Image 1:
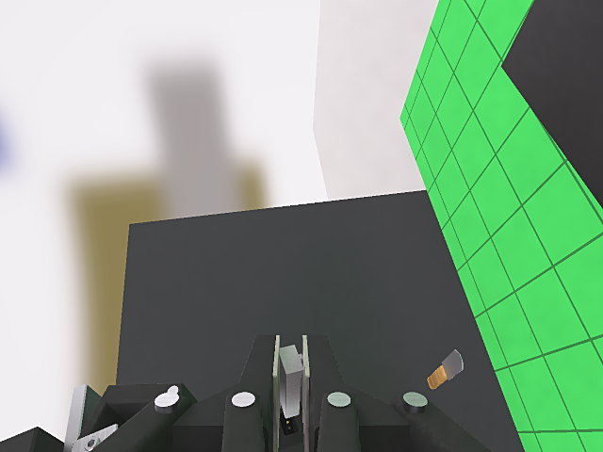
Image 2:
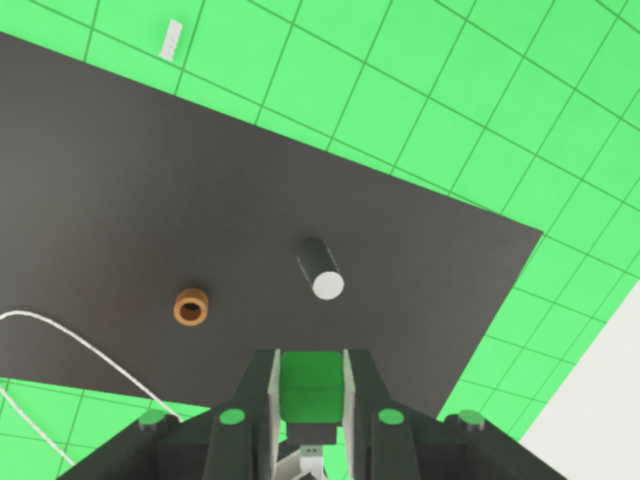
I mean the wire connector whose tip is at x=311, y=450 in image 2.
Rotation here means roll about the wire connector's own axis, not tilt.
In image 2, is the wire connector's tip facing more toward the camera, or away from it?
Toward
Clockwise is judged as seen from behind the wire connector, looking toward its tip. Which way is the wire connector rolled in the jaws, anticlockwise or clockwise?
Anticlockwise
